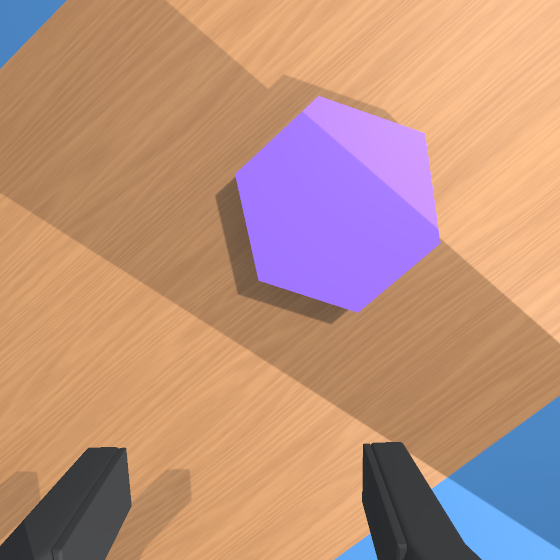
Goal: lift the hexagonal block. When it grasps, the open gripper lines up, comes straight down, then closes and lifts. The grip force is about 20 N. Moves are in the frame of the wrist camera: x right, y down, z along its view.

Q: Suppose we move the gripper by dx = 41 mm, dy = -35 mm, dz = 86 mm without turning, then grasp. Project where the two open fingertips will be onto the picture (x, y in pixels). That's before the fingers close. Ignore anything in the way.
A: (291, 307) and (418, 304)

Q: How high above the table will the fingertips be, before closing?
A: 8 mm

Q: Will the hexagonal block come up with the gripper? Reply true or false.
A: false
